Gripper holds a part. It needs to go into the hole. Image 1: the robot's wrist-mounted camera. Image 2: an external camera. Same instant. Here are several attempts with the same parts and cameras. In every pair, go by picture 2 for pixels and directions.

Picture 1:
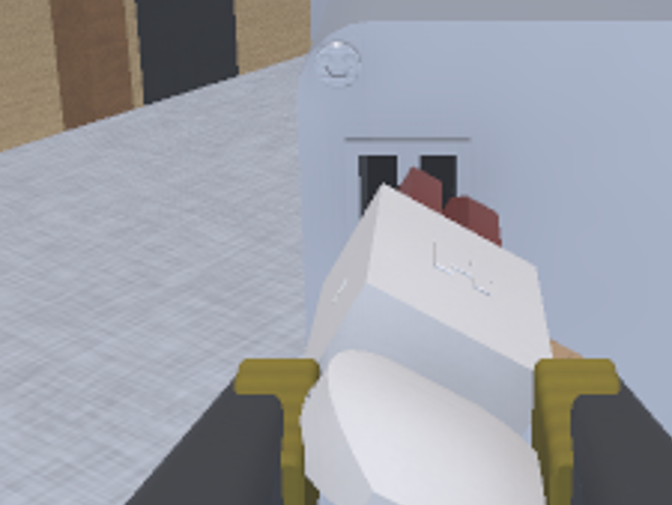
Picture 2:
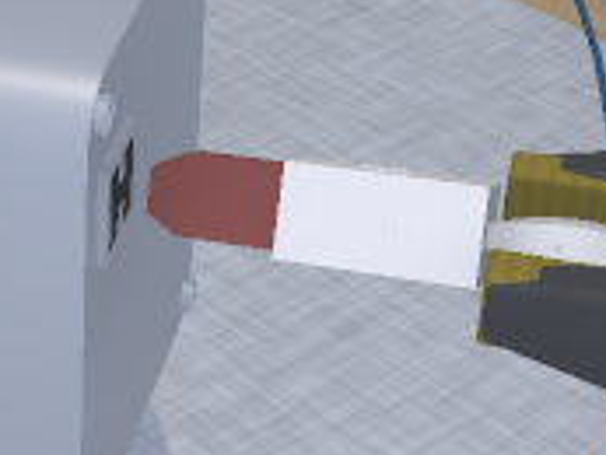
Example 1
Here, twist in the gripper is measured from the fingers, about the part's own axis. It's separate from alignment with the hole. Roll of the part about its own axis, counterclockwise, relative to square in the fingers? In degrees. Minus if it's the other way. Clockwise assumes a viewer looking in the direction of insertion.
-30
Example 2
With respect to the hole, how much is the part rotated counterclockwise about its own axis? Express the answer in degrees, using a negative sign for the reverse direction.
-30
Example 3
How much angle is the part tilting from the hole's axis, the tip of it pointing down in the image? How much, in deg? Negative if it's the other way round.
1
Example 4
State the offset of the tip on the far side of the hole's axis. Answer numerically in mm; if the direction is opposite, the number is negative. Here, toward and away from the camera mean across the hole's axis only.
2.7
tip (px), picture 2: (154, 188)
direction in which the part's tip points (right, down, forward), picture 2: [-0.92, -0.13, 0.36]

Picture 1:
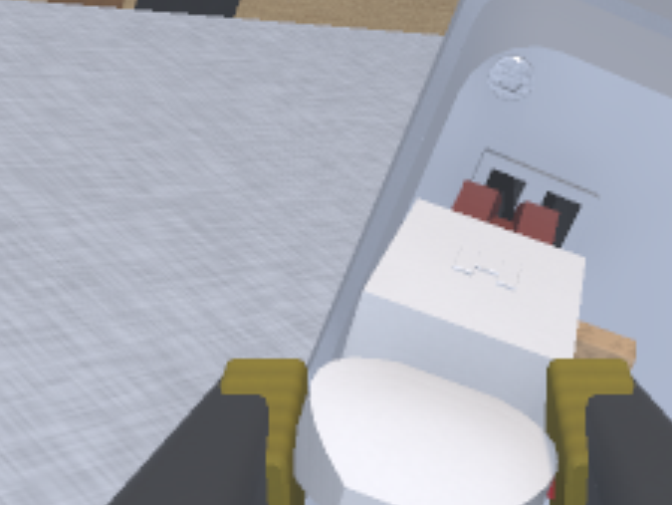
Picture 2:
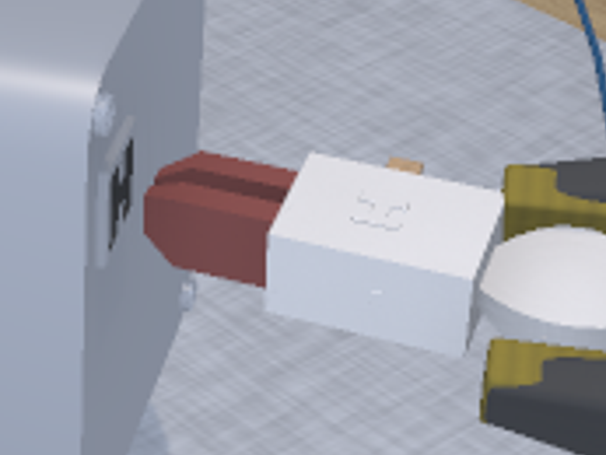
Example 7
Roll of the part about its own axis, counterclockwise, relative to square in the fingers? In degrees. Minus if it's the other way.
-17
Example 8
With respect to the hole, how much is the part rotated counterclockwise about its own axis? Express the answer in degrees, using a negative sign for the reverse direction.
5
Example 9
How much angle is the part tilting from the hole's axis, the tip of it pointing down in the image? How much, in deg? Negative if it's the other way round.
-3
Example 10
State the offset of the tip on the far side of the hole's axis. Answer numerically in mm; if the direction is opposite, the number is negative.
-3.0
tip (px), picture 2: (152, 200)
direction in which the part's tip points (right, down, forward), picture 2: [-0.89, -0.20, 0.40]

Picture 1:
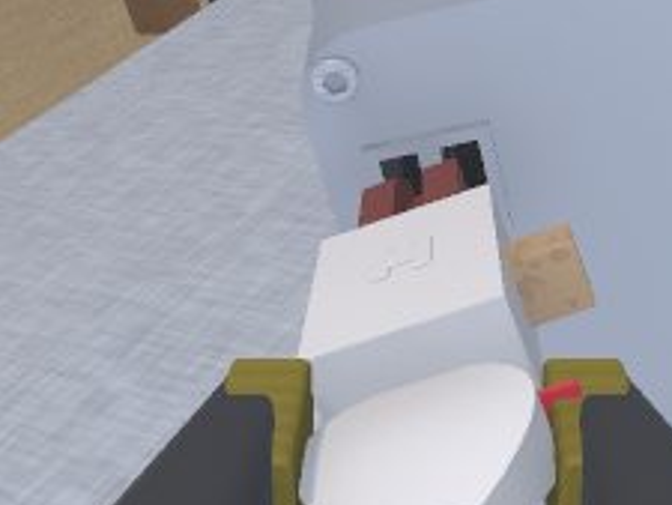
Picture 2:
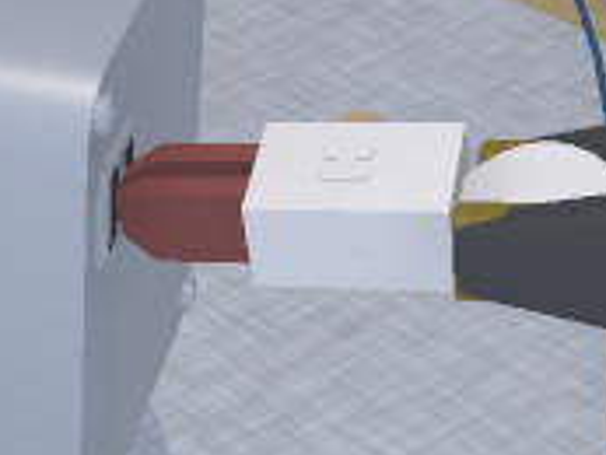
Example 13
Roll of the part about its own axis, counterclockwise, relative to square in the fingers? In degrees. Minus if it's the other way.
20
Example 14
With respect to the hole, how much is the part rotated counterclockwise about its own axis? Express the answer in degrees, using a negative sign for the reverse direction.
7
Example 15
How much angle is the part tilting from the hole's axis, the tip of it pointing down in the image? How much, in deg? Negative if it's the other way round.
8
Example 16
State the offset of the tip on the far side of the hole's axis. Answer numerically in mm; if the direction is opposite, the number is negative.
-1.3
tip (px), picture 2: (123, 201)
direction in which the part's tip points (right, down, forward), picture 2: [-0.92, -0.01, 0.40]

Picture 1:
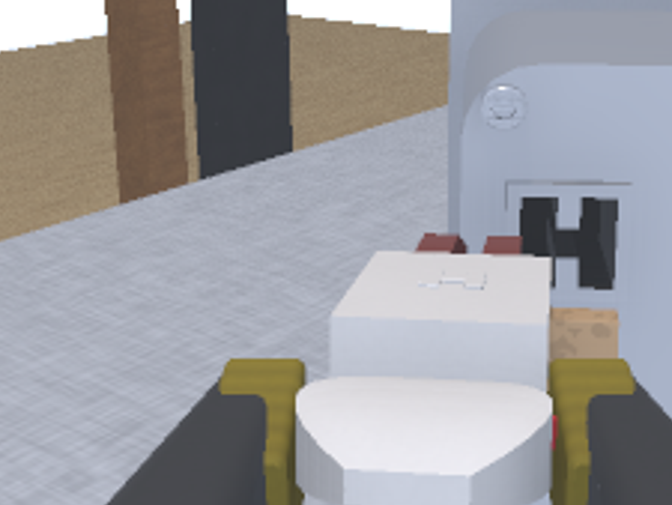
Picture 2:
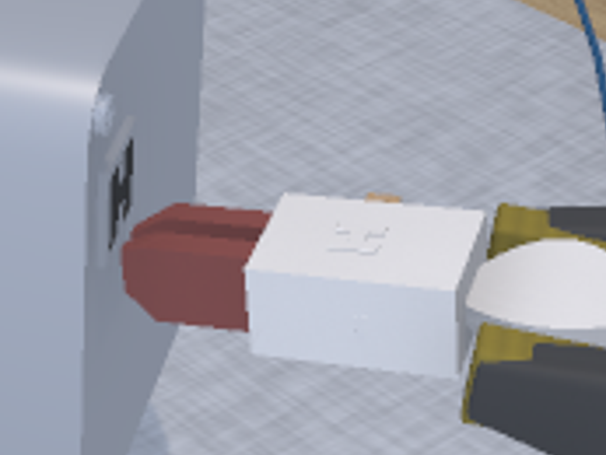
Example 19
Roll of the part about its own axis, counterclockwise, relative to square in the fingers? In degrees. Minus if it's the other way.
-1
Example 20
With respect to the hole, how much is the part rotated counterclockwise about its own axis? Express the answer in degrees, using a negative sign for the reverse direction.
0
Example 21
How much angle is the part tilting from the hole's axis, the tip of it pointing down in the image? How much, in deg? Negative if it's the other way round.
4
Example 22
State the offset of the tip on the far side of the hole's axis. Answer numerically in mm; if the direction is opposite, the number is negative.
-8.6
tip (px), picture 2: (130, 257)
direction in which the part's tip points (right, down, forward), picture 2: [-0.89, -0.08, 0.45]

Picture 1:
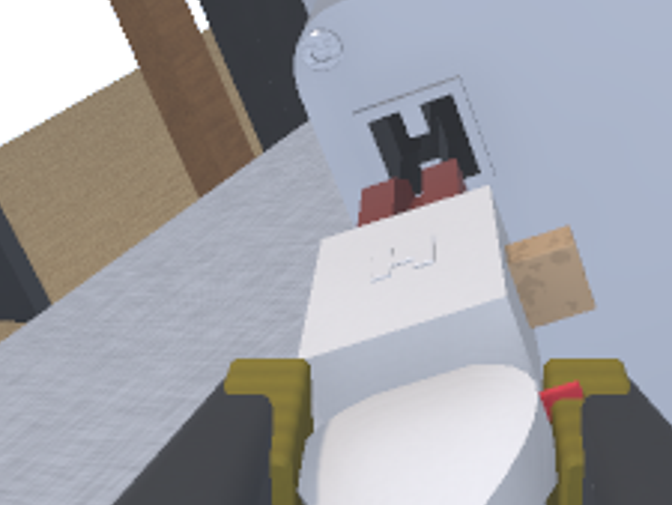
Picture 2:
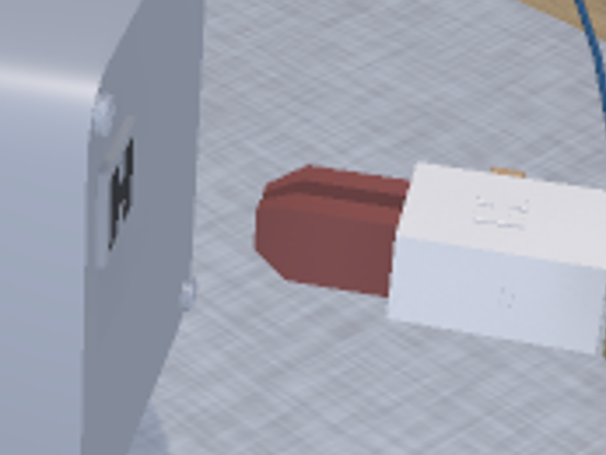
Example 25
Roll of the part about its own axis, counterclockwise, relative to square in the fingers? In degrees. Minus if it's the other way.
19
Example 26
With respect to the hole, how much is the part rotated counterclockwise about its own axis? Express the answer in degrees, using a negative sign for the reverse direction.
-1
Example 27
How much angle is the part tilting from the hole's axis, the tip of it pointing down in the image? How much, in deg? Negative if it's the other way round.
0
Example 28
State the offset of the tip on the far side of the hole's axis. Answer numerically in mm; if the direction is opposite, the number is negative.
0.1
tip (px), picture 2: (259, 216)
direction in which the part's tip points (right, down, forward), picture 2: [-0.93, -0.15, 0.33]
